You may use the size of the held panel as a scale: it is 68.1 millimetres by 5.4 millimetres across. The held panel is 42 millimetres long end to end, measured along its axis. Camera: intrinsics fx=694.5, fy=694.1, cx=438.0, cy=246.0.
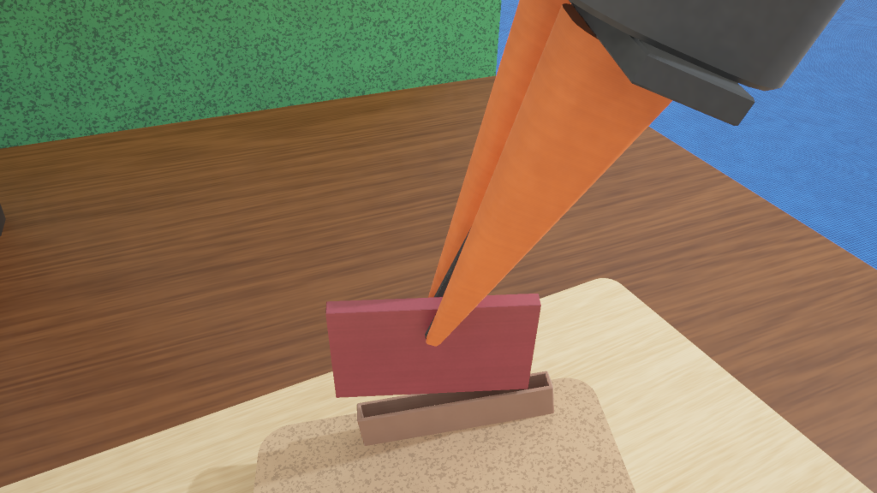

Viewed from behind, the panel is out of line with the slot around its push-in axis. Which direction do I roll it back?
Counterclockwise
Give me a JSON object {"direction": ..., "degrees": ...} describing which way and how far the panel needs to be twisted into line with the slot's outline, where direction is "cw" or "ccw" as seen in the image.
{"direction": "ccw", "degrees": 3}
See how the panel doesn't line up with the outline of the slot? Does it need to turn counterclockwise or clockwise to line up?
counterclockwise
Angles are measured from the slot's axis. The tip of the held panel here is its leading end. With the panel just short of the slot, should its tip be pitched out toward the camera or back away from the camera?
Out toward the camera
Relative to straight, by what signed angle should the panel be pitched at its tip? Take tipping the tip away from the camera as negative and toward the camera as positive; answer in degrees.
+5°
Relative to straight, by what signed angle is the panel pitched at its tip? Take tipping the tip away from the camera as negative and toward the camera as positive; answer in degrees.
-5°
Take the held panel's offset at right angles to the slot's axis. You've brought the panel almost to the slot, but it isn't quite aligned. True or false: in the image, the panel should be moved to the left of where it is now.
False
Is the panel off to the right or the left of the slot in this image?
The left
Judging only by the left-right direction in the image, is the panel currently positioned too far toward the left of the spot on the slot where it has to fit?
Yes
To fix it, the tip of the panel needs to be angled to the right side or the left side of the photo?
It needs to be angled to the right side.
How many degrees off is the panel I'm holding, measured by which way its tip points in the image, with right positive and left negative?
-7°
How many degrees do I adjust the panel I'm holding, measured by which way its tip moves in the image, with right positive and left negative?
7°
